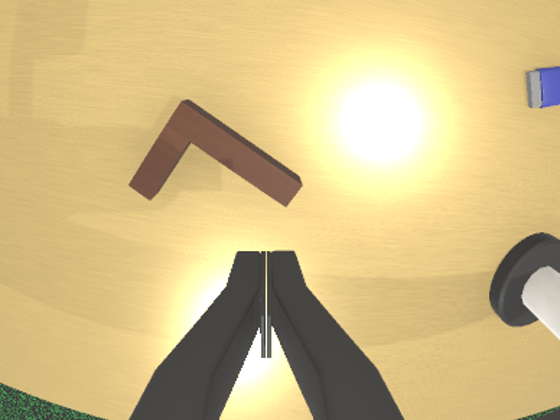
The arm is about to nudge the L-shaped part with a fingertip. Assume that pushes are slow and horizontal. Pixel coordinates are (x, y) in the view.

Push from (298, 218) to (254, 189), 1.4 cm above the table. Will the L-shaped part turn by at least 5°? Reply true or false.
false
